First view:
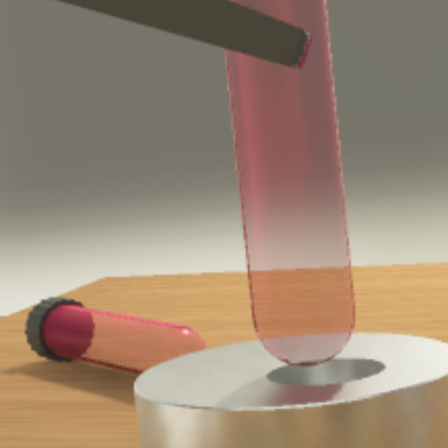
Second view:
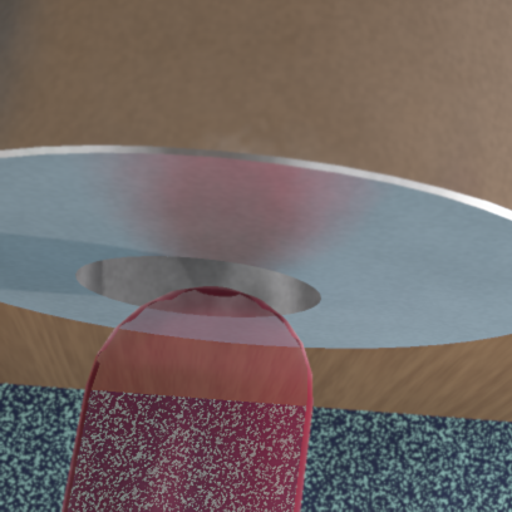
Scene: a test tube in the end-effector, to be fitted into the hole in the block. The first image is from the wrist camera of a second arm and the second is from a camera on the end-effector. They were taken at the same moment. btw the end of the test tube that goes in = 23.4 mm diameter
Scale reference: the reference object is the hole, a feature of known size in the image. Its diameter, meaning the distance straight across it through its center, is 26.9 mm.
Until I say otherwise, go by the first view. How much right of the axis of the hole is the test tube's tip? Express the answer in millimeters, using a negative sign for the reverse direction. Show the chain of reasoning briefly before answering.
Tip at [308, 364], hole at [325, 371]
Gap along the axis ≈ 1.2 mm
Pushed straight in, it lands at [309, 369]
Its miss has a component of 16.5 px left
Scale that way ≈ 4.43 px/mm
Offset = 16.5 / 4.43 = 3.7 mm
Final answer: -3.7
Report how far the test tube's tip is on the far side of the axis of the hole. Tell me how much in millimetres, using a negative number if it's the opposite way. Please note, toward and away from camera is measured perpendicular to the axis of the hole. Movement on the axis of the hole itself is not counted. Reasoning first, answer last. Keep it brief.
The first view: tip at [308, 364], hole at [325, 371]
The second view: tip at [217, 291], hole at [201, 289]
Let g be the gap along the axis, d the offset away from the first view's camera, and s the offset to the right in the first view
s ≈ -3.7 mm
In the first view it looks 1.9 mm out along the axis: 0.98 g + 0.22 d = 1.9
In the second view it looks 1.8 mm across the axis (right is positive): 0.94 d + 0.35 s = 1.8
Solving: g = 1.2 mm, d = 3.3 mm
Final answer: 3.3
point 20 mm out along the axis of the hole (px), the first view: [317, 284]
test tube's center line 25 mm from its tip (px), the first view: [297, 256]
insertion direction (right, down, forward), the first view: [0.11, 0.99, 0.11]
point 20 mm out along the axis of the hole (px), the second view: [171, 472]
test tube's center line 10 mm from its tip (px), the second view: [203, 383]
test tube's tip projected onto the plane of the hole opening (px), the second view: [219, 281]
